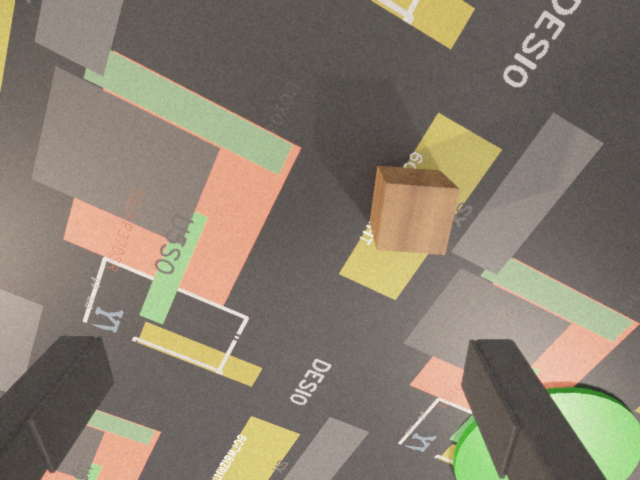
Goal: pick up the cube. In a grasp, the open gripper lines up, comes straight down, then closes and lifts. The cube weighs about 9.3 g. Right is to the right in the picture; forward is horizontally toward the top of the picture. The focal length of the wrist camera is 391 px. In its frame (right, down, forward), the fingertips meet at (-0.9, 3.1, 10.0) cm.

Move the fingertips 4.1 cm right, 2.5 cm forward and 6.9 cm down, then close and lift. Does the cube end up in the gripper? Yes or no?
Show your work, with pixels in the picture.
Open fingertips: (287, 186) and (522, 187)
Their height above the table: 0.5 cm
Way in: clear.
The fingers overlap it by 2.0 cm from their tips.
Width at the pads: 2.5 cm
Once gripped, the pads press on it head-on.
Weight: about 9.3 g
Center of mass: (409, 208), 0.8 cm horizontally from the middle of where it's gripped
The pads can hold that.
Answer: Yes

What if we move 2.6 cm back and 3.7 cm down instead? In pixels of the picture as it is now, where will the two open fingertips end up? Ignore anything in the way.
(175, 344) and (421, 346)
